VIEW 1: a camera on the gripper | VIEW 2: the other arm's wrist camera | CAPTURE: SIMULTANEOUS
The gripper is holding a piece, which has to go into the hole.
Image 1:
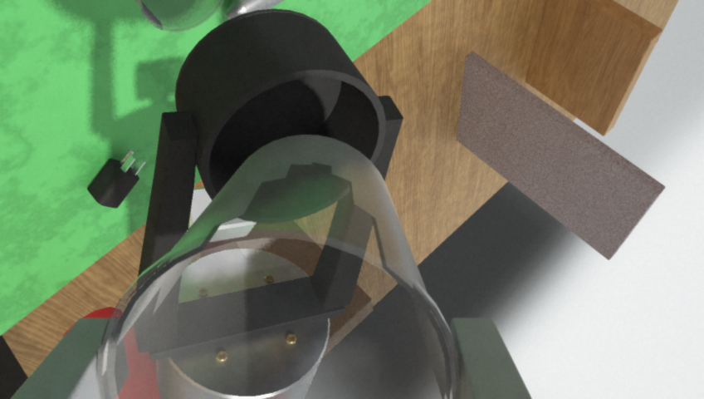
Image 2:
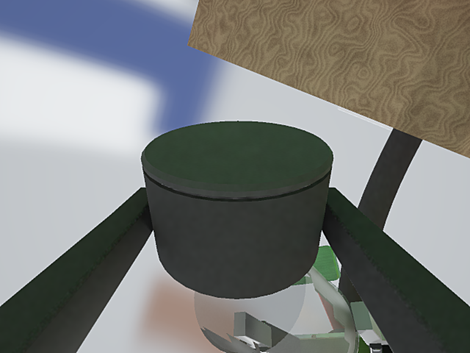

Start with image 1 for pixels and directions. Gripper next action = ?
Swing the piece's back end 13 deg right and 32 deg away from the camera, pivoting on its tip. Move the piece 5.9 mm right and 3.9 mm towards the camera. Then push it straight in.

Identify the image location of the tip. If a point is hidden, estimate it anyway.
(309, 214)

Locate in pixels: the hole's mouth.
(298, 153)

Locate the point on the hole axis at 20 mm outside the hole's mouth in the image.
(319, 194)

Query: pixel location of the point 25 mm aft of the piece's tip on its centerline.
(303, 250)

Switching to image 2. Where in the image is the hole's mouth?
(237, 232)

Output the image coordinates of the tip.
(245, 283)

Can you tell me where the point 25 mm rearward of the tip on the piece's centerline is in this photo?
(267, 300)

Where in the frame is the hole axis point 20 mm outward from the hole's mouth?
(237, 268)

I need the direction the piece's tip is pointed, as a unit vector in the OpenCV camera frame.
[-0.45, -0.59, -0.67]

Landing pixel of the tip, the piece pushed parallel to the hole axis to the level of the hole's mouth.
(245, 242)

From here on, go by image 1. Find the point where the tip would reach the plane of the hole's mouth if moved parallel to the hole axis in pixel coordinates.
(286, 169)

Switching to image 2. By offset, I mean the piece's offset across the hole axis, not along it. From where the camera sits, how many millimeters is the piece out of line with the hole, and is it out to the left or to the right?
3.4 mm, to the right
